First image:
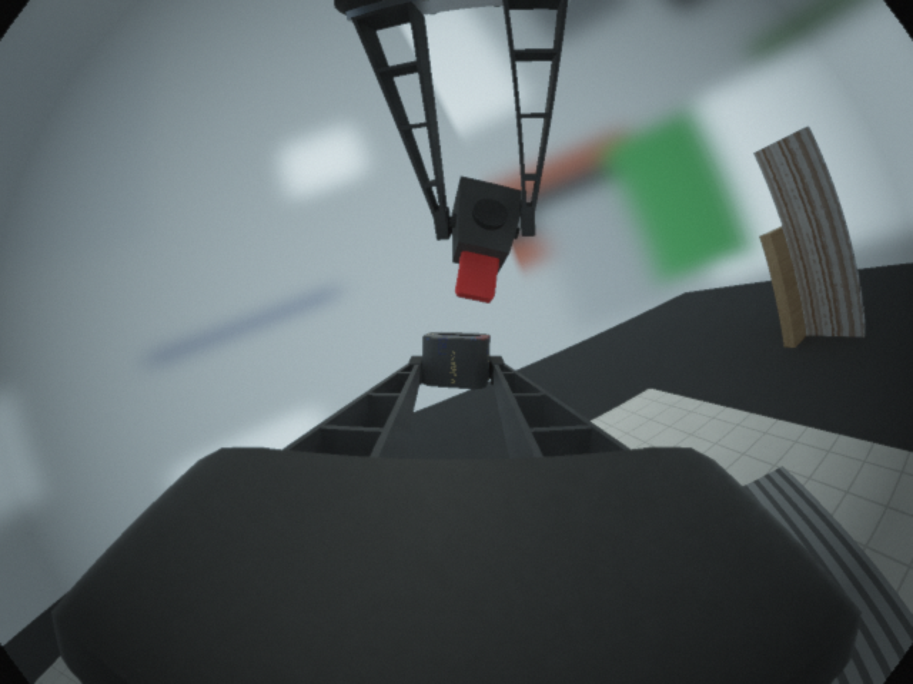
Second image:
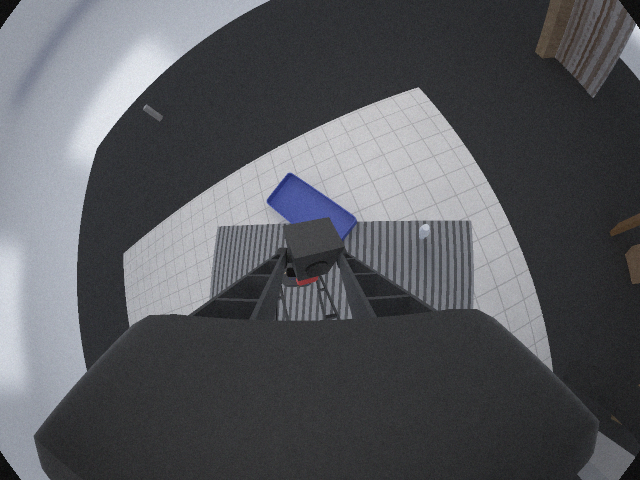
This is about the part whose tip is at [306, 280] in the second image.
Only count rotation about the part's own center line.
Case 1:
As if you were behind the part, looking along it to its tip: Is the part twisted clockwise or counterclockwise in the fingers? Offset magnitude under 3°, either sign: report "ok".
counterclockwise
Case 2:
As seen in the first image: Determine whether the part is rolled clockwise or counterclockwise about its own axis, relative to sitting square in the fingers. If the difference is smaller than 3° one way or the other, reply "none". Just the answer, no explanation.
clockwise
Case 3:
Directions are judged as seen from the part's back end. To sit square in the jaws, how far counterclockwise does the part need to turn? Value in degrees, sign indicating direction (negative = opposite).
-19
